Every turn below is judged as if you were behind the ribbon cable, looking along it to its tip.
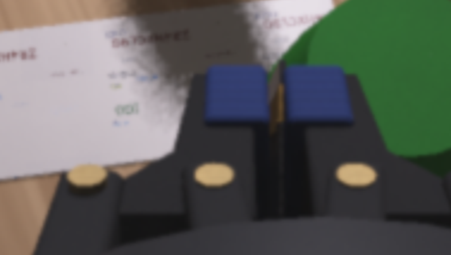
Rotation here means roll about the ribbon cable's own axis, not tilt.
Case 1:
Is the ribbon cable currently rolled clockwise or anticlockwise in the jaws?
Clockwise
